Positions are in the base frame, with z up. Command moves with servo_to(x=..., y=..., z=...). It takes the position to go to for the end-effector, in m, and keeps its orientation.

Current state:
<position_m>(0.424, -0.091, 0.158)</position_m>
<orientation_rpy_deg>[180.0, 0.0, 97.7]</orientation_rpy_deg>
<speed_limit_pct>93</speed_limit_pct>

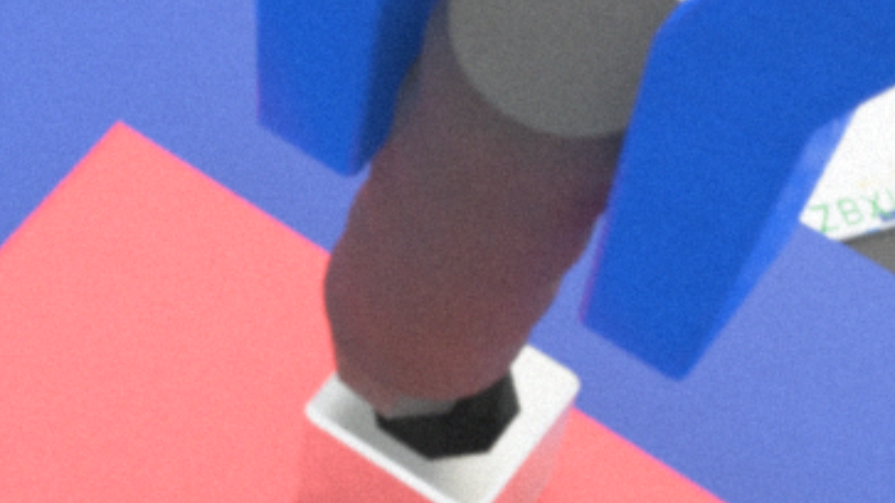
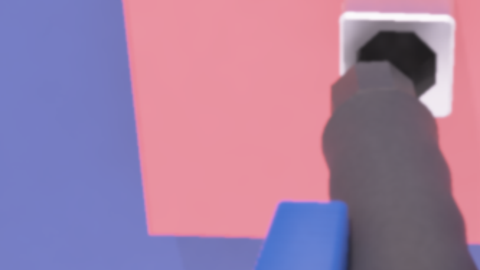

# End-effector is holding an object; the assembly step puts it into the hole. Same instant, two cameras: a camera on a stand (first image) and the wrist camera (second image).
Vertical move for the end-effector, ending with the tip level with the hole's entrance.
servo_to(x=0.424, y=-0.091, z=0.153)
